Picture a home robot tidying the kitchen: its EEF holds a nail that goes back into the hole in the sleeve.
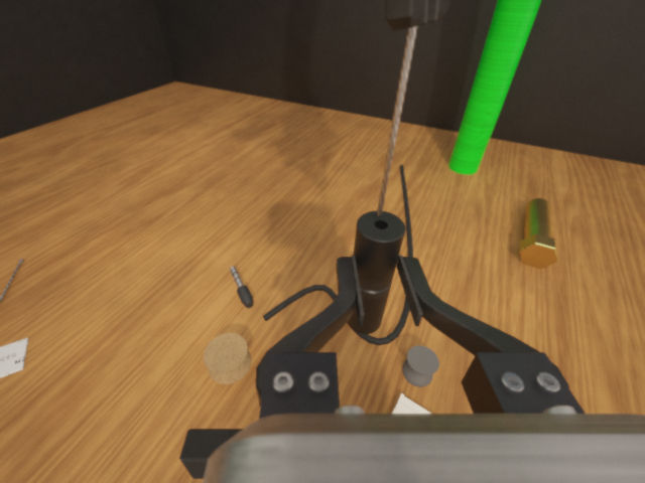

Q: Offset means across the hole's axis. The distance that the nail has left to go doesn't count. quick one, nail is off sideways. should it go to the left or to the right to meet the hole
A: to the right
